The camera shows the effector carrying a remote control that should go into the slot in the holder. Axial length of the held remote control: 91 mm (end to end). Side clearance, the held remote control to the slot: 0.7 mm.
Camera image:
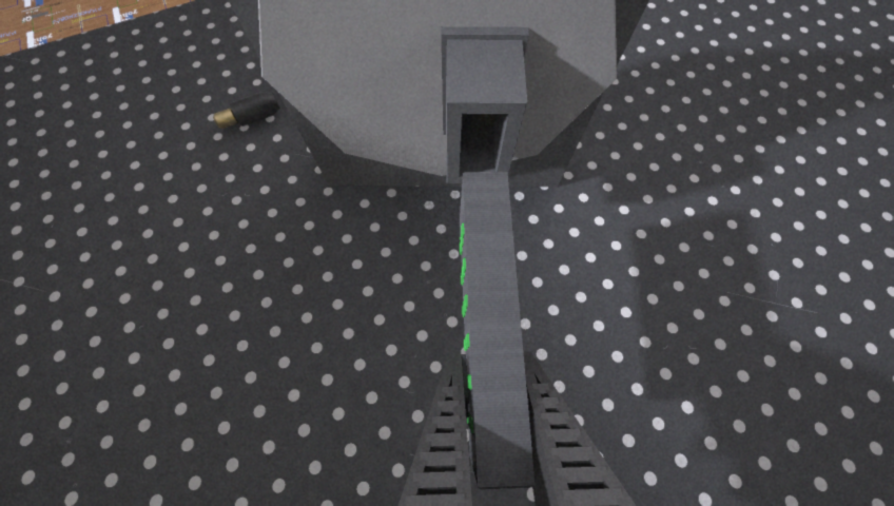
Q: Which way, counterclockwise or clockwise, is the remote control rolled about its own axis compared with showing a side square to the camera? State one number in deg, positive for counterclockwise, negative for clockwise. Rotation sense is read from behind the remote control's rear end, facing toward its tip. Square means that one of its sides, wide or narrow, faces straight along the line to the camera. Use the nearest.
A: -6

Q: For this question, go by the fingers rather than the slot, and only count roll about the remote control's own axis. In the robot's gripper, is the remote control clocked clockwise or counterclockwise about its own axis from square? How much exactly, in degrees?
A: 0°

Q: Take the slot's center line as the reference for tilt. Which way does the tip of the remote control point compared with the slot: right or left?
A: Left

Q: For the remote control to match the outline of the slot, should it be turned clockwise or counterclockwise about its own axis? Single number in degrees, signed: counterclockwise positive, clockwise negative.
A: 0

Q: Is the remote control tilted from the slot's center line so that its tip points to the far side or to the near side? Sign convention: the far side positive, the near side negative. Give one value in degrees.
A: -5

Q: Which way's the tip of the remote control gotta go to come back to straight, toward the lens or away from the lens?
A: Away
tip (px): (480, 196)
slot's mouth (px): (480, 149)
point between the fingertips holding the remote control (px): (488, 364)
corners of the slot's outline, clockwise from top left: (461, 113), (508, 113), (495, 177), (458, 177)
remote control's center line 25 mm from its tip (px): (484, 260)
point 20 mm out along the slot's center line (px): (481, 194)
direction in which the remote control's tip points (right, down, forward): [-0.03, -0.95, 0.31]
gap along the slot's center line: 19.7 mm
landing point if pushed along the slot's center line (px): (479, 152)
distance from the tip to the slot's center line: 2.0 mm
